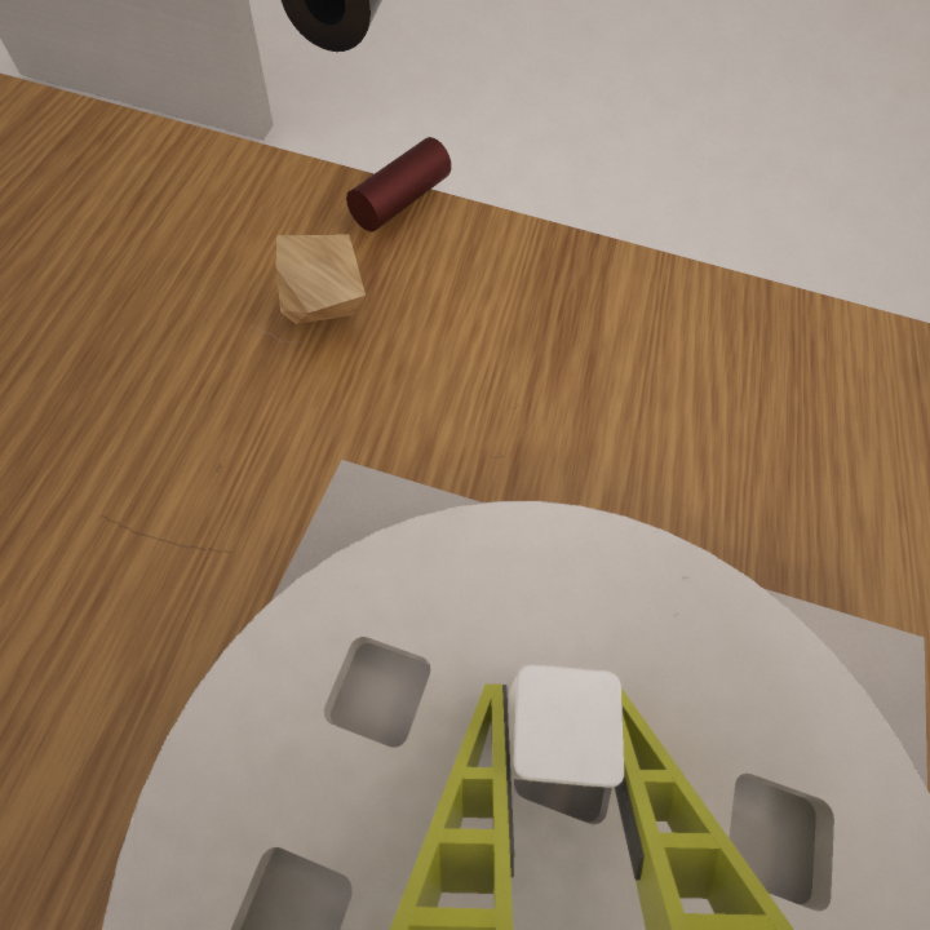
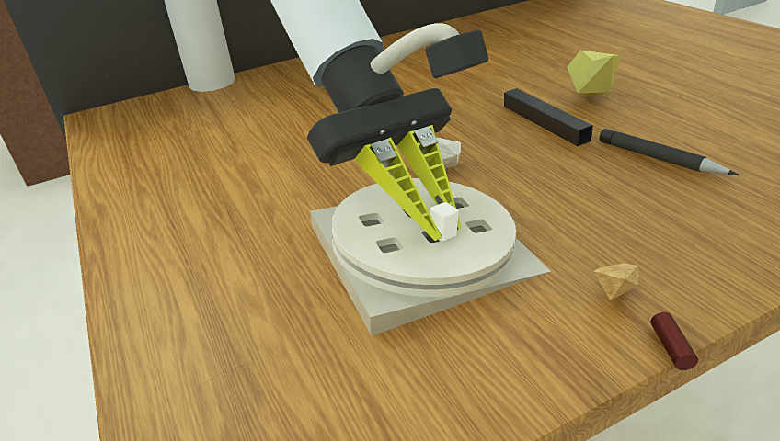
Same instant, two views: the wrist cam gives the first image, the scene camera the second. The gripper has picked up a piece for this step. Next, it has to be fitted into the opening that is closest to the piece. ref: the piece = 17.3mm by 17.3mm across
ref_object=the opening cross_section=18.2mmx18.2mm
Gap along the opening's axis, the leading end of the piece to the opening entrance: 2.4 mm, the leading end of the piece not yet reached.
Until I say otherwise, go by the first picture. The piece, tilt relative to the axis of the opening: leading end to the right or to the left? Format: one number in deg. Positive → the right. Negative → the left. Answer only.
0
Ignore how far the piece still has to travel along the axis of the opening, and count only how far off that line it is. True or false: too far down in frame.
False
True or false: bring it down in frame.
True
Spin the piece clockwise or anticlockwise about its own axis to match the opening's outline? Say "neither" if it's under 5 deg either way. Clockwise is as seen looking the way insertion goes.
clockwise
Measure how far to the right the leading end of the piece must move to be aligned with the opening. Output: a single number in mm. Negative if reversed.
3
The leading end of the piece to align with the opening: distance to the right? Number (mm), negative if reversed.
3
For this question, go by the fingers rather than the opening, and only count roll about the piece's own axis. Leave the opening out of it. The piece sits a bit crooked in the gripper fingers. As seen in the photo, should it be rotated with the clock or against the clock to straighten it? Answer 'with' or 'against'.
against
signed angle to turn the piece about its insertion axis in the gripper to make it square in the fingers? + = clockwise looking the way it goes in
-4°
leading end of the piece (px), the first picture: (550, 732)
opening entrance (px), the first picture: (568, 760)
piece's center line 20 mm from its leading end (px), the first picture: (565, 724)
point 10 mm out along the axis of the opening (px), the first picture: (576, 758)
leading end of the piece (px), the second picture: (442, 233)
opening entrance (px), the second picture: (435, 235)
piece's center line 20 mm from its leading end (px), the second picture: (444, 212)
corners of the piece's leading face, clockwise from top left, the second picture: (427, 232), (443, 225), (457, 235), (441, 242)
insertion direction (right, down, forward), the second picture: [-0.03, 0.85, 0.53]
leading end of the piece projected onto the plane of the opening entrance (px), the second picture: (442, 236)
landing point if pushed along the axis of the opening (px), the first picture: (549, 733)
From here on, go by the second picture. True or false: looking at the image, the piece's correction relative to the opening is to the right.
False
